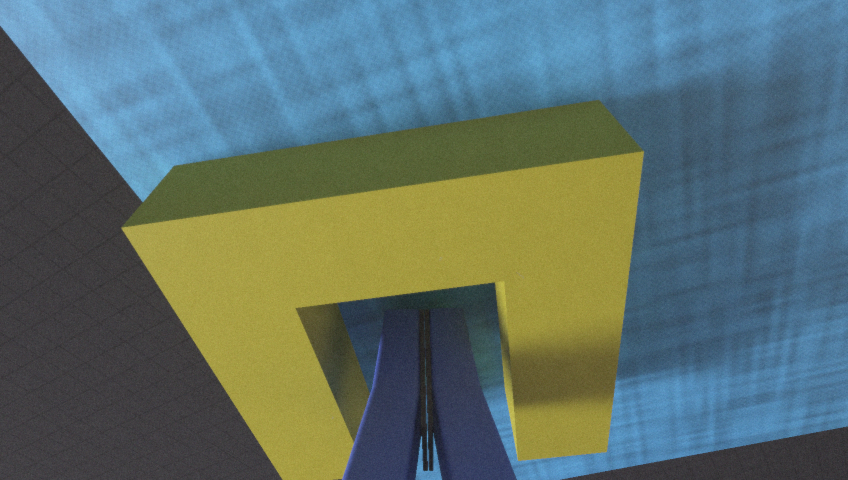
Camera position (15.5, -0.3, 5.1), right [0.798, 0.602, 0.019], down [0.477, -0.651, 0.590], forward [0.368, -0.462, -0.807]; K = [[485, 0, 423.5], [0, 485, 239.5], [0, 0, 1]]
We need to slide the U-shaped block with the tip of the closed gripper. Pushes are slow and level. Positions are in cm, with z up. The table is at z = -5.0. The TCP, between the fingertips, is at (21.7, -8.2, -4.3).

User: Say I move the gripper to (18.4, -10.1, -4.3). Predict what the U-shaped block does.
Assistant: It slides, and turns clockwise by about 10° (seen from above).
